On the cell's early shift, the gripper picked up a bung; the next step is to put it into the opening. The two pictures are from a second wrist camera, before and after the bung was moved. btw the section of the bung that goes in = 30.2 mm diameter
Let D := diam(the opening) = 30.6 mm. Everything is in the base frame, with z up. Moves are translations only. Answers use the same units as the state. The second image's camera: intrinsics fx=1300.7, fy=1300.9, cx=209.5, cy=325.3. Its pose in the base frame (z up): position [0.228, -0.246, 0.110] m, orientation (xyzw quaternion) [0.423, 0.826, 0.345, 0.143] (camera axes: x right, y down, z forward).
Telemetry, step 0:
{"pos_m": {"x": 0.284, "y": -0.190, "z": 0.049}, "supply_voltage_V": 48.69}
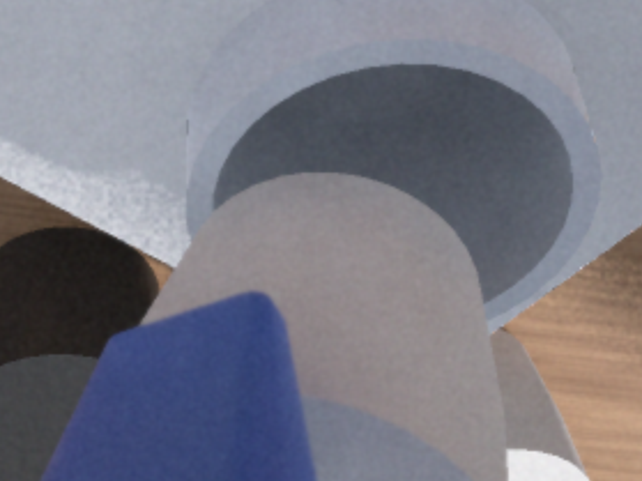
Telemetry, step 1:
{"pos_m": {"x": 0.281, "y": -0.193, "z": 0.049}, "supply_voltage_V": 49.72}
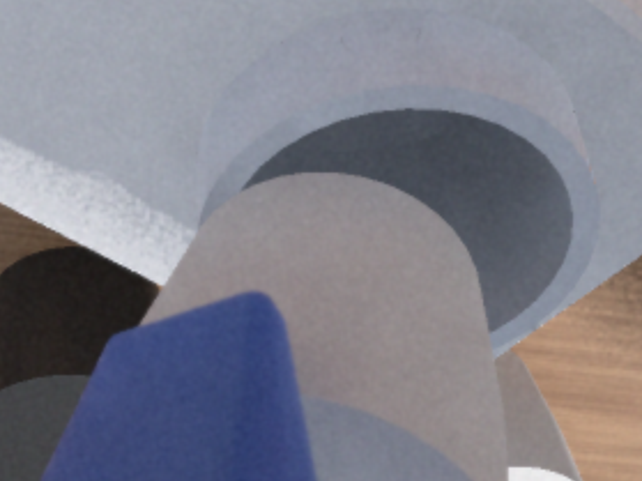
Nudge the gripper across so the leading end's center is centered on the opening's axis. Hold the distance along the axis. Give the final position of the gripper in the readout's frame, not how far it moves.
{"x": 0.275, "y": -0.190, "z": 0.050}
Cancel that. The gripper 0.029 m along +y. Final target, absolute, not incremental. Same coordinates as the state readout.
{"x": 0.281, "y": -0.164, "z": 0.049}
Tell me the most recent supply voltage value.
49.72 V
